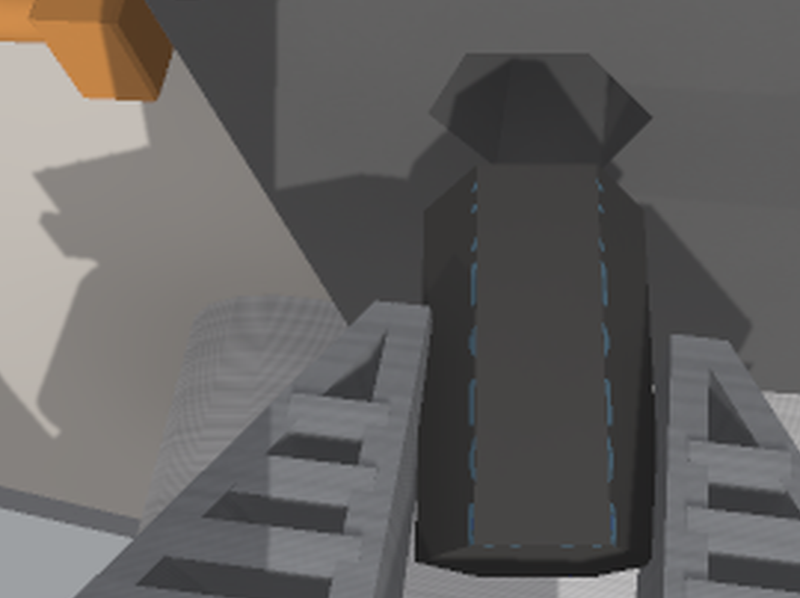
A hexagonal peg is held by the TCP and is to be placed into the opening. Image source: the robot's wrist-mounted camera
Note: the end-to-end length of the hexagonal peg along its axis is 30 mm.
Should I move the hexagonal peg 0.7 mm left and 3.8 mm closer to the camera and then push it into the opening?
Not yet. Tilt the hexagonal peg's tail end 7 degrees left and 3 degrees closer to the camera, pivoting on its tip. Turn it 8 degrees counterclockwise, as seen from its tail end. Then make that move, and slide it straight in.
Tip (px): (534, 210)
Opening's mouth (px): (538, 115)
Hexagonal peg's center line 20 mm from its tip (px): (537, 432)
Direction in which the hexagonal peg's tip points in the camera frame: [0.00, -0.93, 0.37]
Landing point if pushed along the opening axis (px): (542, 140)
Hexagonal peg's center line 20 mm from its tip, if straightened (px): (506, 426)
